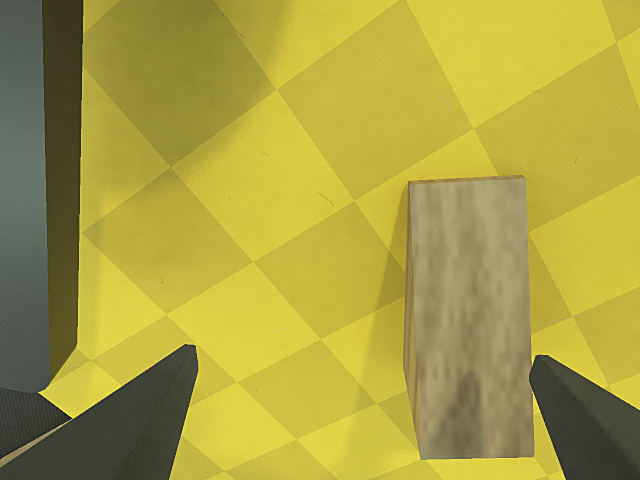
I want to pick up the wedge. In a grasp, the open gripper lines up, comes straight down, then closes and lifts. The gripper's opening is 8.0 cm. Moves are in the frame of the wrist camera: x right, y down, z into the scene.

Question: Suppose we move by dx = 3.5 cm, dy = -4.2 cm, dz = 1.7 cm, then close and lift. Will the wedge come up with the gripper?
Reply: No
